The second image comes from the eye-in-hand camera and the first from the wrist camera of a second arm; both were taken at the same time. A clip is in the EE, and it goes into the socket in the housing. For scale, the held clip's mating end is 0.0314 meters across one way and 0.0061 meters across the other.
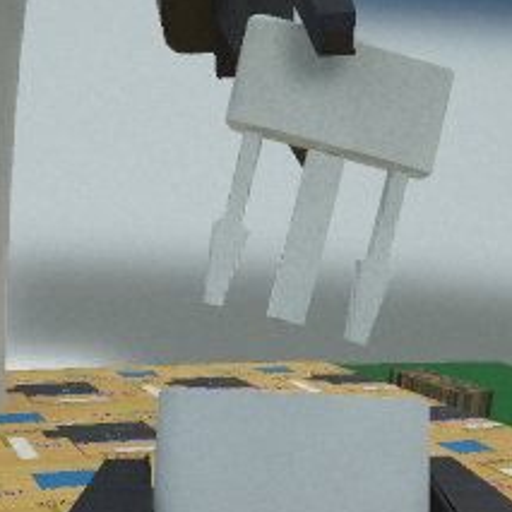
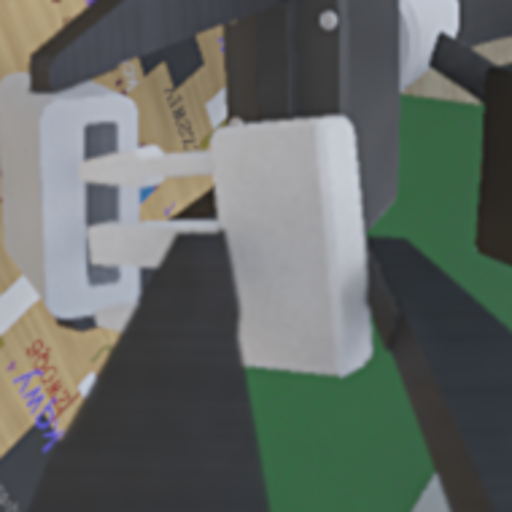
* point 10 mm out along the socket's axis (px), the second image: (120,220)
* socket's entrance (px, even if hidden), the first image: (296,404)
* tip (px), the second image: (100,242)
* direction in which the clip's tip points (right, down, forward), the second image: [-0.70, 0.02, 0.72]
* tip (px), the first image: (284,321)
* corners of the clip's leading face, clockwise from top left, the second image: (77,162), (103,158), (122,318), (97,327)
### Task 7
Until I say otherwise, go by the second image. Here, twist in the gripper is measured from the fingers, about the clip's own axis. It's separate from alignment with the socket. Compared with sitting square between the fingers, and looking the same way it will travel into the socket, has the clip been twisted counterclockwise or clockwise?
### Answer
counterclockwise
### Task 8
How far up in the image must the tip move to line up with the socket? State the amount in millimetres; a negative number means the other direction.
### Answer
1.7
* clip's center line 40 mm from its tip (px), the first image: (340,93)
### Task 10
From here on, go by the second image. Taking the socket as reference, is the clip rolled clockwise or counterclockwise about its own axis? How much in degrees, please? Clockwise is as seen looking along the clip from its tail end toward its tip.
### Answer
clockwise, 1°
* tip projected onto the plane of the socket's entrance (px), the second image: (73,217)
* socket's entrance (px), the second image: (102,205)
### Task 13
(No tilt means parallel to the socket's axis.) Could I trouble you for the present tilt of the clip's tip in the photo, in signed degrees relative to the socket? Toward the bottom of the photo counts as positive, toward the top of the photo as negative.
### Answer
+12°
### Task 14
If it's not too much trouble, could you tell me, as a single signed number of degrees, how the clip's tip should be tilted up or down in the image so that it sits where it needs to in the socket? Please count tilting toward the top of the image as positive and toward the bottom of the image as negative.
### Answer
+12°
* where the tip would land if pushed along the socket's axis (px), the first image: (282,412)
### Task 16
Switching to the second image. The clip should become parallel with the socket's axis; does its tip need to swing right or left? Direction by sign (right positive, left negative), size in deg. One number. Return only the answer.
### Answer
26
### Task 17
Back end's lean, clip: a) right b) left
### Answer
a
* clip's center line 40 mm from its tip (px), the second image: (293,245)
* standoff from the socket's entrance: 15.9 mm
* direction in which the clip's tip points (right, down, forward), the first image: [-0.22, 0.94, 0.26]
